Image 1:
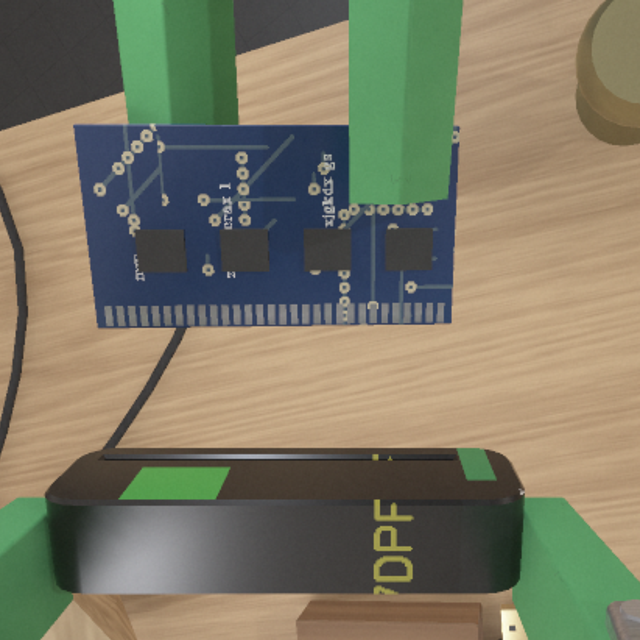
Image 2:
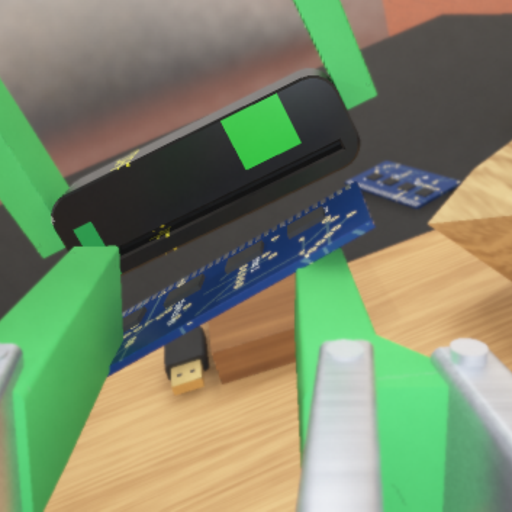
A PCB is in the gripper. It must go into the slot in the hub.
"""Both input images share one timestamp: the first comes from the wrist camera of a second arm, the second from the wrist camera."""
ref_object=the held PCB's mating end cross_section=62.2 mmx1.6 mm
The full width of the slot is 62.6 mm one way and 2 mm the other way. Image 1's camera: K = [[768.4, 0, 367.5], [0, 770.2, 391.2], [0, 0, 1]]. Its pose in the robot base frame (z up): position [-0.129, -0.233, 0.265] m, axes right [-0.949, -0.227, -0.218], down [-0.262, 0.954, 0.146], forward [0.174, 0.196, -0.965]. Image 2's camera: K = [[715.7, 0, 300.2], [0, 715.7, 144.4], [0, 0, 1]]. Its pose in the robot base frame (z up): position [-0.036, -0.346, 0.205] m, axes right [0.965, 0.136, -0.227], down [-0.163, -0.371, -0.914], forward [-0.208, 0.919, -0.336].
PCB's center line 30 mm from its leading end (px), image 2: [217, 304]
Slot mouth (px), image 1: [278, 457]
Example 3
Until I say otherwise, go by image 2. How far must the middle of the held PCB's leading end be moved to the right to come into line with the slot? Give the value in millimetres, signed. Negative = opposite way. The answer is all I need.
-4
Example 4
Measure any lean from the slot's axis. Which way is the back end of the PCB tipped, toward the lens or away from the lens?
Toward the lens
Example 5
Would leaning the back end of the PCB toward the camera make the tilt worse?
Yes
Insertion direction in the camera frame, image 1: [0.00, 0.96, 0.27]
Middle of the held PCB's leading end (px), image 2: [233, 253]
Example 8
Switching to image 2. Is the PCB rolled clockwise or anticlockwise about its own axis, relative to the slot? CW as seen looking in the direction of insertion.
Anticlockwise
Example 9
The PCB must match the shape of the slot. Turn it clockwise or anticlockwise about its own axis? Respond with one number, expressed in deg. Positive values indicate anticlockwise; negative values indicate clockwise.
-4
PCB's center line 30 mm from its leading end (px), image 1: [270, 148]
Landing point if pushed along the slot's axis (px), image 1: [281, 446]
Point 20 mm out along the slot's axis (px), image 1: [275, 347]
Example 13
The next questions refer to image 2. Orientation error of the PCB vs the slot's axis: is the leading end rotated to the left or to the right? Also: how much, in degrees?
Right, 3 degrees
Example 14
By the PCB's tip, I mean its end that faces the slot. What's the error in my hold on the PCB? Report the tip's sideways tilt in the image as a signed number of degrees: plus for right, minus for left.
3°
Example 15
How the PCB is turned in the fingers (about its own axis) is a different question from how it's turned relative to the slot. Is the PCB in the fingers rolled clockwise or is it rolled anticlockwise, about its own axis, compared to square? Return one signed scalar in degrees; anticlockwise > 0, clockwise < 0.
30
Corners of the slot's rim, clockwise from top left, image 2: [115, 250], [336, 142], [340, 150], [119, 257]
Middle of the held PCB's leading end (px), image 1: [277, 325]
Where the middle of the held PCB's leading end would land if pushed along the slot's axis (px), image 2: [238, 220]
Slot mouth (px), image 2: [227, 200]
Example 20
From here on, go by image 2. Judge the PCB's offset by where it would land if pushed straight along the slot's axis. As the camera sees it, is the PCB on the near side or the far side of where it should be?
the far side
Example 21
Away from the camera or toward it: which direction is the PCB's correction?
Toward the camera.
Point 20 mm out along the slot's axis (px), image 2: [221, 227]
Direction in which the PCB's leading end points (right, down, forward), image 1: [-0.01, 0.94, 0.35]
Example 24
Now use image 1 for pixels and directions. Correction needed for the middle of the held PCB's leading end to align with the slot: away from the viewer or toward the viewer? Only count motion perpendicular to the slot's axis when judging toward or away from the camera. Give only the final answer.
Toward
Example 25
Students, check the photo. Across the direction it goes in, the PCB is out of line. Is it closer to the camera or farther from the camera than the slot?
Farther
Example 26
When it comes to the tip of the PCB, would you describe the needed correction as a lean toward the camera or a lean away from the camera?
Toward
